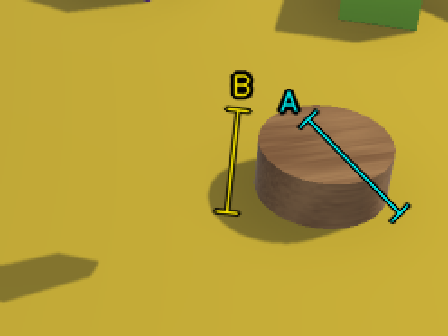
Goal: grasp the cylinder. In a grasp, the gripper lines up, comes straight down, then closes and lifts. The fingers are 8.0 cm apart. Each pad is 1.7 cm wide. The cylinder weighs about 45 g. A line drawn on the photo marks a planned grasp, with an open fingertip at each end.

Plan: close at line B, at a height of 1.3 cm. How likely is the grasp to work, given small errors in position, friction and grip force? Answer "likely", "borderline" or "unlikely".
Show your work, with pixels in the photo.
Open fingertips: (226, 212) and (238, 110)
Way in: clear.
Between the pads: nothing. They close 0.2 cm to the side of it.
Answer: unlikely
